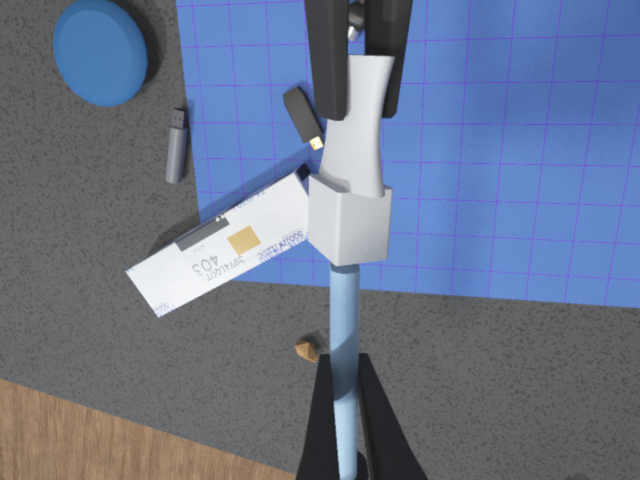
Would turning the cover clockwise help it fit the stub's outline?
Yes.
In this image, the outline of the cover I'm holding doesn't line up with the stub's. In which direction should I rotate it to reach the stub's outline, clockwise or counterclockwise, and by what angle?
Clockwise, 21.1°.
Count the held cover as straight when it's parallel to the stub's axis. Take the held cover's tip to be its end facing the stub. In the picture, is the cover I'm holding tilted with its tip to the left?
Yes
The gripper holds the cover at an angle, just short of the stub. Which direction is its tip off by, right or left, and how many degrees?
Left, 2.2 degrees
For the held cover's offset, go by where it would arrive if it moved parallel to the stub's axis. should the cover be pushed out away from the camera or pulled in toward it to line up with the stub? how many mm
pulled in toward the camera, 3 mm
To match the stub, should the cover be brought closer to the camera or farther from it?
Closer
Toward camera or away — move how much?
3 mm toward the camera.
